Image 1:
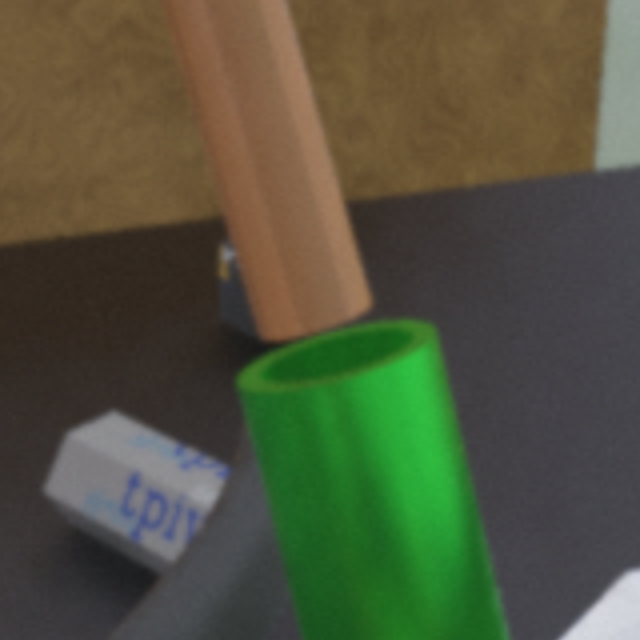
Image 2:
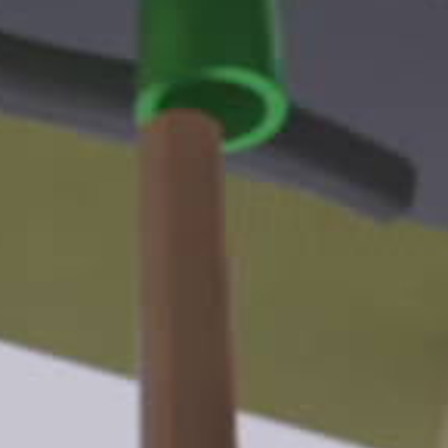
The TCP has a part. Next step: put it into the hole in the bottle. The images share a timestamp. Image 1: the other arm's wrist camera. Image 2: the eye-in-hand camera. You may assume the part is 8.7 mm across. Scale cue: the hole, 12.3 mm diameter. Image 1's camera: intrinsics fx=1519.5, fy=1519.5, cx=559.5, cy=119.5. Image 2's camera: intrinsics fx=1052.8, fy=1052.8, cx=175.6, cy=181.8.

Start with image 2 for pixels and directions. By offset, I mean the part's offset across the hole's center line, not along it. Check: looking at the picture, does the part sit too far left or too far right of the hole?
Too far left
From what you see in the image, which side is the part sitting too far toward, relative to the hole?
The left
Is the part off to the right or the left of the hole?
It's off to the left.
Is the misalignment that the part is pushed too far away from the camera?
No
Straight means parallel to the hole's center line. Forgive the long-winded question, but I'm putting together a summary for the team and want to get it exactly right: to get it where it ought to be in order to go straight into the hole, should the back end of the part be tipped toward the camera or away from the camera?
Away
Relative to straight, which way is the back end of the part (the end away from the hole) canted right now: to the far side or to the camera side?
Camera side
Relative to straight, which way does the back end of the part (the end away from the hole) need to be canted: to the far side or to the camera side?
Far side
